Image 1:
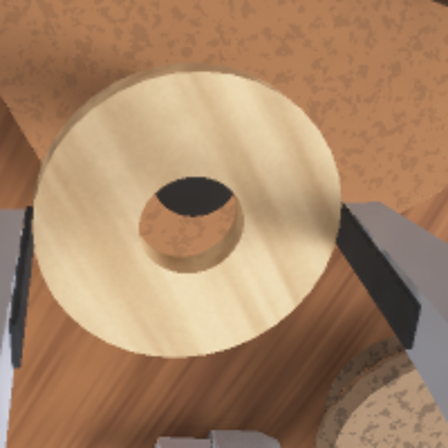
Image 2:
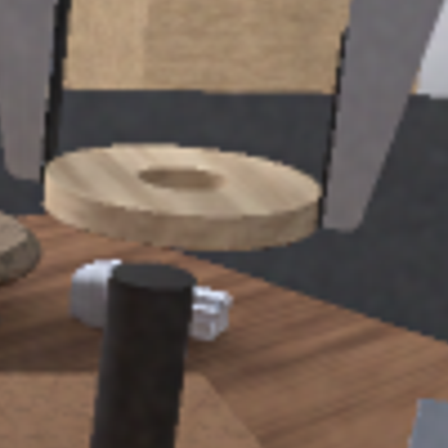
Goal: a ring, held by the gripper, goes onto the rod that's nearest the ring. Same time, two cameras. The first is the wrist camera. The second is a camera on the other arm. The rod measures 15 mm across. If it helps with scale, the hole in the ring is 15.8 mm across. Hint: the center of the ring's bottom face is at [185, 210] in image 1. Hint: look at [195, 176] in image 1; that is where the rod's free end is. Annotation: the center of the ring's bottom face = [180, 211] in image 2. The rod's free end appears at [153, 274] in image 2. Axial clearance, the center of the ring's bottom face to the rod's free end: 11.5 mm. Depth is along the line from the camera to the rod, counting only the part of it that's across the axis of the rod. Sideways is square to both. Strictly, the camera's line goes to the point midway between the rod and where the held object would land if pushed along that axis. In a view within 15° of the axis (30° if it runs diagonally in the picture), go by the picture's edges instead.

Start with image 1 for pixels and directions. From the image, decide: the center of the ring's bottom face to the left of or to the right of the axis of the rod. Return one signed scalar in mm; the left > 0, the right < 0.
3.5

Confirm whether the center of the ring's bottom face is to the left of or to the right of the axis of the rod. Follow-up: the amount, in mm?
Left, 3.5 mm

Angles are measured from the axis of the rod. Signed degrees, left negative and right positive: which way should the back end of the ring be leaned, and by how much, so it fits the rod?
-2°

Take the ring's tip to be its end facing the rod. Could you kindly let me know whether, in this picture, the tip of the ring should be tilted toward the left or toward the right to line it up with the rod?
The tip should be tilted toward the right.

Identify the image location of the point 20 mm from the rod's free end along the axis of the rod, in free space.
[216, 227]

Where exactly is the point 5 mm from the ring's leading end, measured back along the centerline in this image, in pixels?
[191, 224]

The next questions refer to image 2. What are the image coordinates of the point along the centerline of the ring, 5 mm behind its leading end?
[183, 182]

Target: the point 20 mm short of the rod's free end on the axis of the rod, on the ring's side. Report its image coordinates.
[165, 161]

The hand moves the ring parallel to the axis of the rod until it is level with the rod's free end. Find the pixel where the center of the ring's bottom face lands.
[173, 276]

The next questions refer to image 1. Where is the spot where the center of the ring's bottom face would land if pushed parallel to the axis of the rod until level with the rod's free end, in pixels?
[176, 182]
